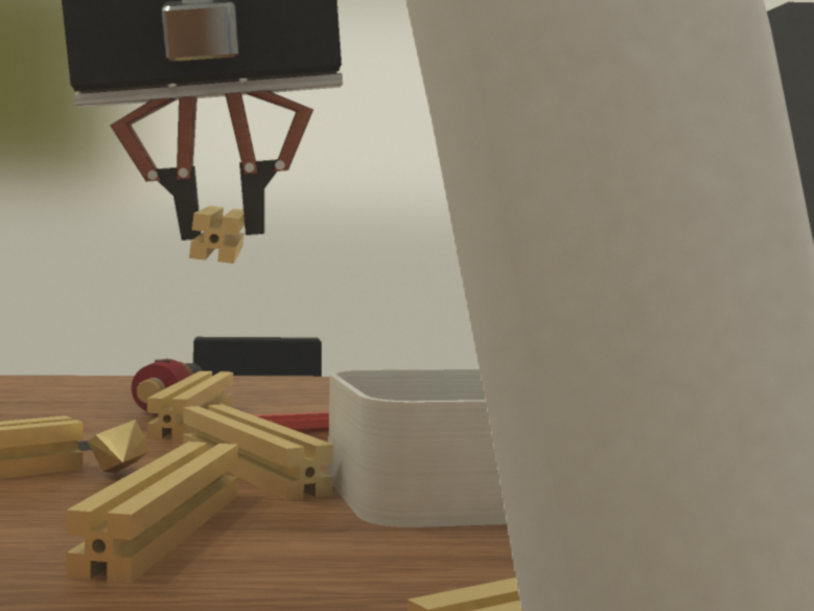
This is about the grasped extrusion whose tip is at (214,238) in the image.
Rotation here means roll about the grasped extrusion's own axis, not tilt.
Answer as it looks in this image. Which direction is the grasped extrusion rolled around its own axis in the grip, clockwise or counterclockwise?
Clockwise
